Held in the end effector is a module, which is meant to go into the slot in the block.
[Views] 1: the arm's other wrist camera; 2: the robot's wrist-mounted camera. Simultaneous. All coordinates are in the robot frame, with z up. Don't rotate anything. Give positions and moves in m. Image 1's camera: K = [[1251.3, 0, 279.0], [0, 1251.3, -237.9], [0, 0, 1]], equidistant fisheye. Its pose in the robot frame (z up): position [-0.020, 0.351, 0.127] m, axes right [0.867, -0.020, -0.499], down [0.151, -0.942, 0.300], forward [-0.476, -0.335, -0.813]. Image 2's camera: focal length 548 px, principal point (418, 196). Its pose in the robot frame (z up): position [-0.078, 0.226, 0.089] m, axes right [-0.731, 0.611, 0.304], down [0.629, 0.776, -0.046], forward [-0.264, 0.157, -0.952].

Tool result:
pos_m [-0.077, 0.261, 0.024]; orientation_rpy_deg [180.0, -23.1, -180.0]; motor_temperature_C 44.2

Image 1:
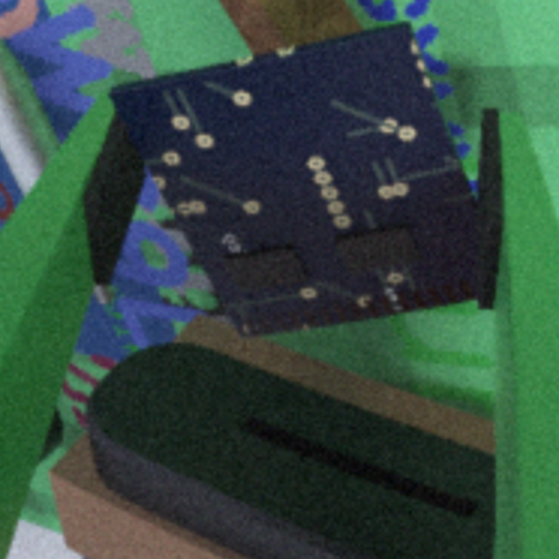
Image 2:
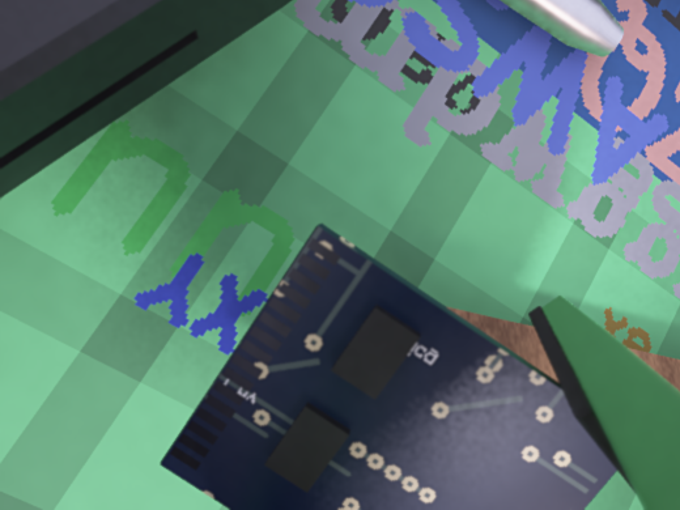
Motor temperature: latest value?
44.2 C

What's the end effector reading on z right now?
0.024 m

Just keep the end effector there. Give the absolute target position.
[-0.077, 0.261, 0.024]

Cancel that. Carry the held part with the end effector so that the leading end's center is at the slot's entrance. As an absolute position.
[-0.078, 0.232, 0.026]
